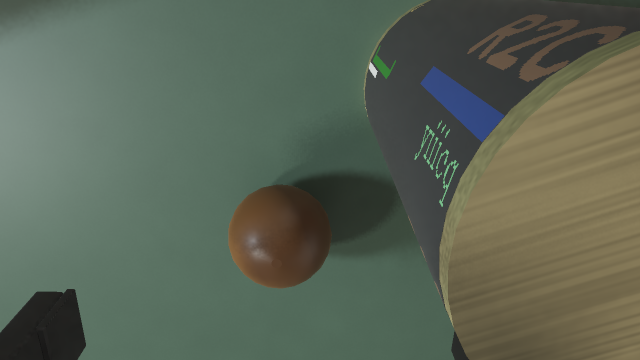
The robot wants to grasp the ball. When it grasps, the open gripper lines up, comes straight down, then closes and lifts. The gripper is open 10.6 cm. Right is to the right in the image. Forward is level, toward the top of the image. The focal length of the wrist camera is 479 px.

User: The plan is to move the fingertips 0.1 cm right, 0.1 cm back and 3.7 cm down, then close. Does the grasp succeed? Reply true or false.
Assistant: false

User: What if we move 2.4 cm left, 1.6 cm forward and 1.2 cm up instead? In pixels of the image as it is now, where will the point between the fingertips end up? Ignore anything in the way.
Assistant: (168, 300)

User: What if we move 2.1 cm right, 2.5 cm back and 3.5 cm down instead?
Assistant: (337, 312)

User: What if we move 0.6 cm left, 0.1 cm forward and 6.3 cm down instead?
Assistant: (267, 215)
